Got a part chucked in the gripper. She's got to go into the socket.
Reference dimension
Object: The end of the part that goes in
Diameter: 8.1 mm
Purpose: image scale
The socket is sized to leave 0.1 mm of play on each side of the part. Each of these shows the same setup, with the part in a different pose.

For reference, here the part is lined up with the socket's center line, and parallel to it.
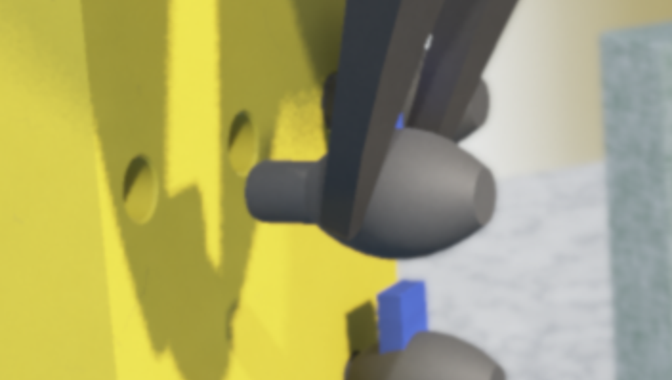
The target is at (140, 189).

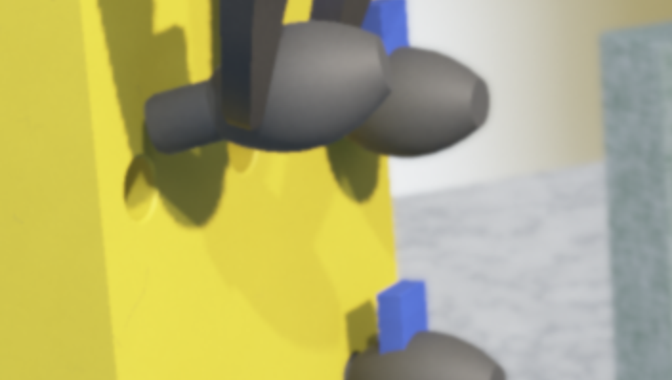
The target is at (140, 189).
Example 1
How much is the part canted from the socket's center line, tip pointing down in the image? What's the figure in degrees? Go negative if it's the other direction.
15.3
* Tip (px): (153, 126)
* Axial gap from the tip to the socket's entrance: 3 mm

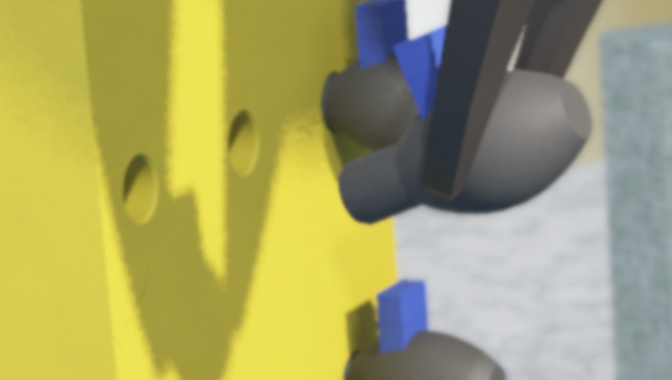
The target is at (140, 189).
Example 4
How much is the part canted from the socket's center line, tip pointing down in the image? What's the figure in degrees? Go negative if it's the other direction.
19.9
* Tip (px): (353, 196)
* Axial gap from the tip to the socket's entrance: 33 mm

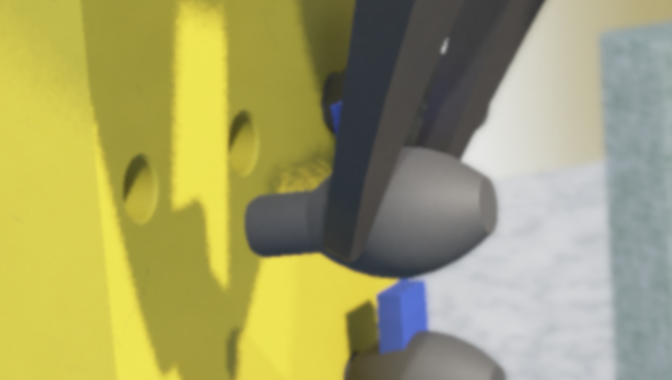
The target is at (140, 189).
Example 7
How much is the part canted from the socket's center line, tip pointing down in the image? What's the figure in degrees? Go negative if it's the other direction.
6.6
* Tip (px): (255, 227)
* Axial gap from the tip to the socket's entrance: 17 mm

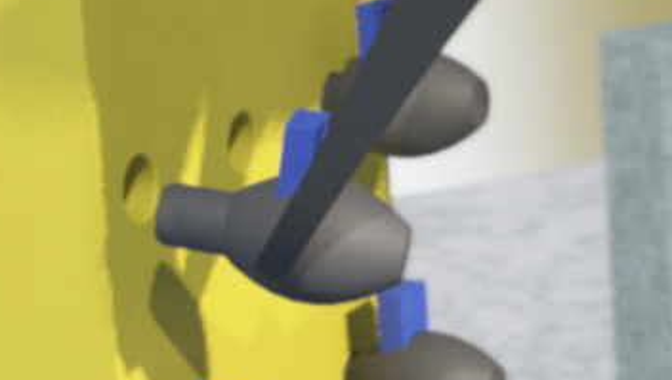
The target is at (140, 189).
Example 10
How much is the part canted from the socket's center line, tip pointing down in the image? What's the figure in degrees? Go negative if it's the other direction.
-8.3
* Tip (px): (161, 212)
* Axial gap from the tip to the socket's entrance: 9 mm

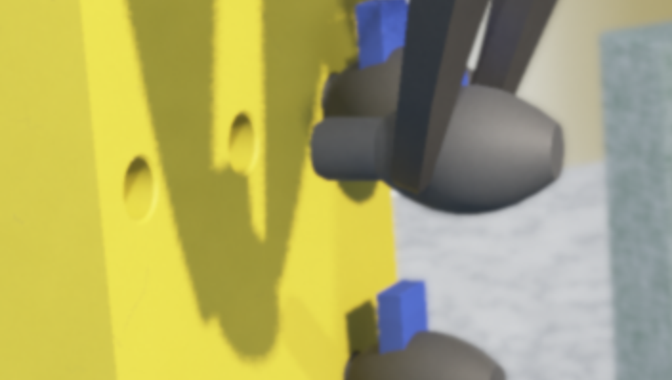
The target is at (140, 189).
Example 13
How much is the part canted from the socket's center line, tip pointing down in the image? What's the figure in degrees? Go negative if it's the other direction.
0.1
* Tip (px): (318, 149)
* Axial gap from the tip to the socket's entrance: 22 mm

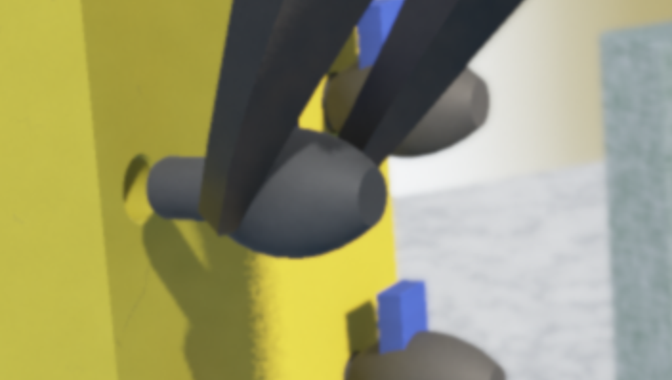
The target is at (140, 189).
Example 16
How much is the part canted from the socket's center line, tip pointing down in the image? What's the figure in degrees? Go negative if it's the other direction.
-1.2
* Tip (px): (161, 187)
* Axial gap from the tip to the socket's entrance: 6 mm
